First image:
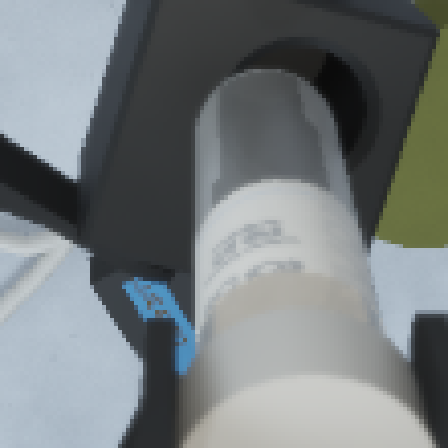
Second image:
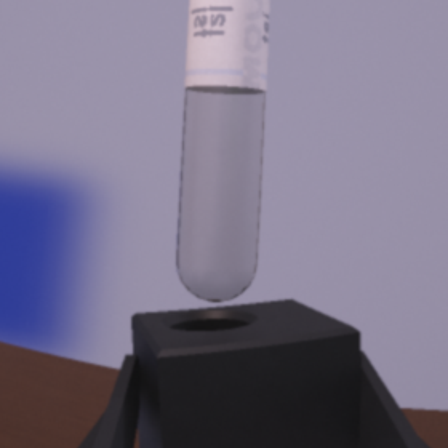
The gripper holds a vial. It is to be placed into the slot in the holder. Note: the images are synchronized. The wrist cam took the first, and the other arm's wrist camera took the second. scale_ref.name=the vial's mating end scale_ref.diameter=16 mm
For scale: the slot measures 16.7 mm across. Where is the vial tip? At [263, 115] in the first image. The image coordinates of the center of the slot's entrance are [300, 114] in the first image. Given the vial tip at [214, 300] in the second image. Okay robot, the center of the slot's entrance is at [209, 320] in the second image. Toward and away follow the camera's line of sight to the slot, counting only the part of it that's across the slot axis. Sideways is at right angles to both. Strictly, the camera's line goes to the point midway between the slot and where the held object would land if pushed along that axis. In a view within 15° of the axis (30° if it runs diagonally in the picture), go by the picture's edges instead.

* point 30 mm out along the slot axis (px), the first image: [334, 187]
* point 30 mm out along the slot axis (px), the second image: [202, 175]
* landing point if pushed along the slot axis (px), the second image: [215, 325]

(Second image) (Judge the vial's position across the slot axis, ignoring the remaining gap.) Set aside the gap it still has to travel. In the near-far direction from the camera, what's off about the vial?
It's too near the camera.

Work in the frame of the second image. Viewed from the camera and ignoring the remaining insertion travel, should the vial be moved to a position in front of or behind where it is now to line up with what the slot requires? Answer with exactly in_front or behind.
behind

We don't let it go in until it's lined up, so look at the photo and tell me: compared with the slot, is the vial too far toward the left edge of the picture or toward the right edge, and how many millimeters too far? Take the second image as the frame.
Toward the right edge, 1.3 mm

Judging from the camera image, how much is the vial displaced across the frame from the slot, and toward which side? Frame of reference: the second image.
1.3 mm toward the right
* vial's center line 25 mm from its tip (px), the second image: [221, 174]

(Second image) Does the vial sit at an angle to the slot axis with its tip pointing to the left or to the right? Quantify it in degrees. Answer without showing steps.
5° left
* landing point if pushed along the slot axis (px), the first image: [258, 104]

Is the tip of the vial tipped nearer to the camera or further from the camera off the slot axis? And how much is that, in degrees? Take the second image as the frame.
1° further

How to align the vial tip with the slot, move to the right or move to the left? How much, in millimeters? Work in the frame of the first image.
4.1 mm right

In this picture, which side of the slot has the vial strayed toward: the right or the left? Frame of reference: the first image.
It has strayed toward the left.

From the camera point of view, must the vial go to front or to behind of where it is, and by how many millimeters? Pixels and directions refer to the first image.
To behind, 3.2 mm

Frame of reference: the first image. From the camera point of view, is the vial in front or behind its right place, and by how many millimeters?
In front, 3.2 mm
